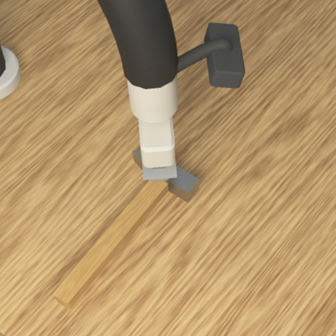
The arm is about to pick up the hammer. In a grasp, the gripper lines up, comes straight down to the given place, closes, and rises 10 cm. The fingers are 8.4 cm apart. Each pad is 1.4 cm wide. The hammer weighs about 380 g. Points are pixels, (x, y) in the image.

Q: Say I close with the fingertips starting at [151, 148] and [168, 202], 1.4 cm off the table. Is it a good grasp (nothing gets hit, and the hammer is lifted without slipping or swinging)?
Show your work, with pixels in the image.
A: Way in: clear.
The fingers overlap it by 1.0 cm from their tips.
They meet a corner or a slope.
That's too steep for friction to hold.
Answer: No
